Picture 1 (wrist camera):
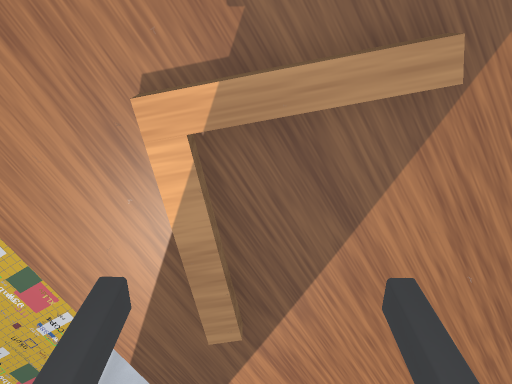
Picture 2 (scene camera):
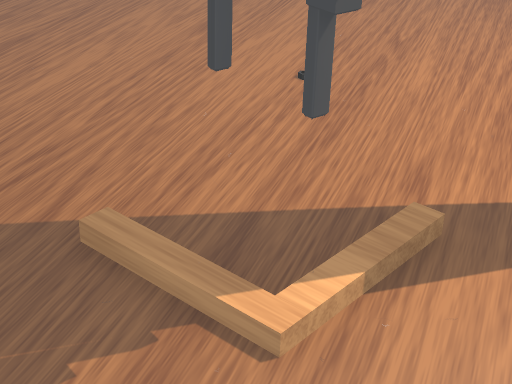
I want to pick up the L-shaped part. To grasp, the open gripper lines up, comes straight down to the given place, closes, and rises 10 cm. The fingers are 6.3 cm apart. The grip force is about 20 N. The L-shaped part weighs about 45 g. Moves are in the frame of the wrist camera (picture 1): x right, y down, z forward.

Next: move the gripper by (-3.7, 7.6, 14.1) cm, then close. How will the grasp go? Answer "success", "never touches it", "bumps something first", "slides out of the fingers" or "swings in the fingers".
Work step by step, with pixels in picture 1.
Open fingertips: (147, 352) and (247, 352)
Their height above the table: 0.6 cm
Way in: clear.
Between the pads: nothing. They close 0.9 cm to the side of it.
Answer: never touches it
